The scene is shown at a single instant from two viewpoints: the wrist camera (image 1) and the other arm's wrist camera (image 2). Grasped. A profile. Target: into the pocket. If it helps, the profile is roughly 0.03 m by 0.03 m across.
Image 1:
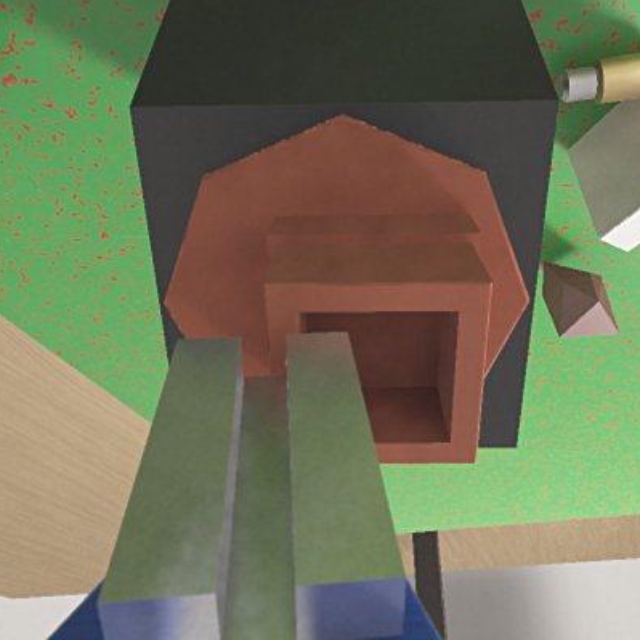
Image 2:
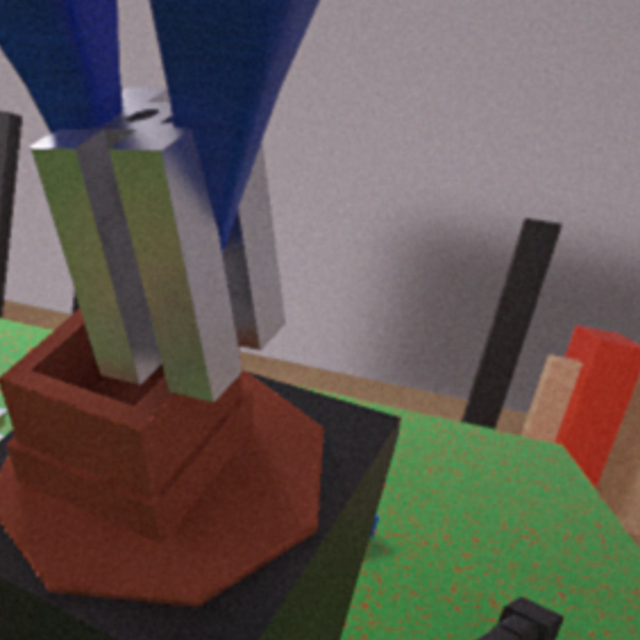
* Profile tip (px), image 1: (267, 405)
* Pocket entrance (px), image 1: (376, 380)
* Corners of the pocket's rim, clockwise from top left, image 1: (295, 312), (459, 310), (450, 443), (302, 443)
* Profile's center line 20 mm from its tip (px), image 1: (265, 482)
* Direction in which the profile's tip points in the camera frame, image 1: [-0.11, -0.38, 0.92]
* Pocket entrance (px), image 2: (118, 351)
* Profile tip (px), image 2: (193, 349)
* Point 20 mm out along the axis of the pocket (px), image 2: (105, 278)
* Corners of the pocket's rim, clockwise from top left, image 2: (30, 370), (105, 304), (205, 332), (134, 406)
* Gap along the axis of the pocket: 6.1 mm
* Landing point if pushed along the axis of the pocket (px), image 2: (195, 371)
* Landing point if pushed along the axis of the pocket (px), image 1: (271, 386)
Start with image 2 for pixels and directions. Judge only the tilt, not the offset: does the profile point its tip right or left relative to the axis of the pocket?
Right
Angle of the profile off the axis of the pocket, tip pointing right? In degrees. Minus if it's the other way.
6
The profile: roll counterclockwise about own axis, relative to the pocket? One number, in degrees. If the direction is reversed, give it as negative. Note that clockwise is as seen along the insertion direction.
-1
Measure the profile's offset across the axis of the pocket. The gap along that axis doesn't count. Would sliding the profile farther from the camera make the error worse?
No
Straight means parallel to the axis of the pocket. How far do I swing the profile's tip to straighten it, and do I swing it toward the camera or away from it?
4°, away from the camera
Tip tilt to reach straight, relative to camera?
4° away from the camera.
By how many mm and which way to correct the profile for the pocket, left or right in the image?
17.1 mm left
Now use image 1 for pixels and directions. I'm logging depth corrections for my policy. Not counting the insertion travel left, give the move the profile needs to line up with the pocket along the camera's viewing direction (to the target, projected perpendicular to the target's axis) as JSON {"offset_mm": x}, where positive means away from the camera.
{"offset_mm": -3.2}
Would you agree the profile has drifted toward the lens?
No
